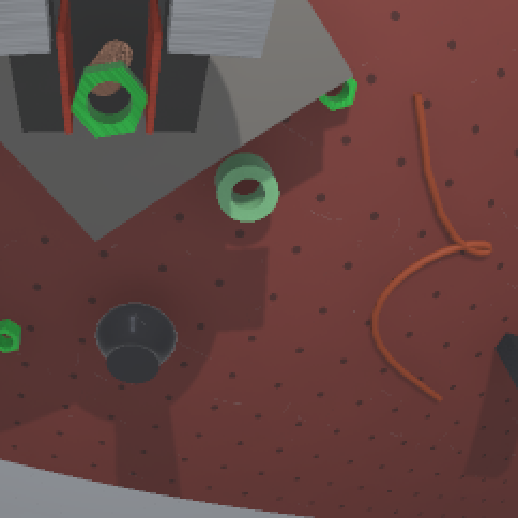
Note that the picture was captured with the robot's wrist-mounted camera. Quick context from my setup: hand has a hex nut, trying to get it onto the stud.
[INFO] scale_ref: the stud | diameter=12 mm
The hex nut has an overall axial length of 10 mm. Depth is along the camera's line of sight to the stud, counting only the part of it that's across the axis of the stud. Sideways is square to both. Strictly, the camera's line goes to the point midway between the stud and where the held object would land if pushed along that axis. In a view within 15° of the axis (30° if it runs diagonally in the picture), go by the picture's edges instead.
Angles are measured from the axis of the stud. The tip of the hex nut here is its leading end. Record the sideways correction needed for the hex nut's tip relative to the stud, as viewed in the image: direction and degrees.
Right, 6°
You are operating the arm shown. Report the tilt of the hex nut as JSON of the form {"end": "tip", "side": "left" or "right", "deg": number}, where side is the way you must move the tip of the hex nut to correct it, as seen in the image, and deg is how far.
{"end": "tip", "side": "right", "deg": 6}
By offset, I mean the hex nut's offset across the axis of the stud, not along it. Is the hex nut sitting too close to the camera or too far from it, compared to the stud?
Too far
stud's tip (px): (102, 78)
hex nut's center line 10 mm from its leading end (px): (109, 103)
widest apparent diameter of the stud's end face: 38 px
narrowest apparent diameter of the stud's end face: 36 px
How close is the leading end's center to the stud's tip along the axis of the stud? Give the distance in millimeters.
Can't tell exactly from nearly end-on: probably 0 to 15 mm. A side view would help.
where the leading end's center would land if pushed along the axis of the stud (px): (110, 91)
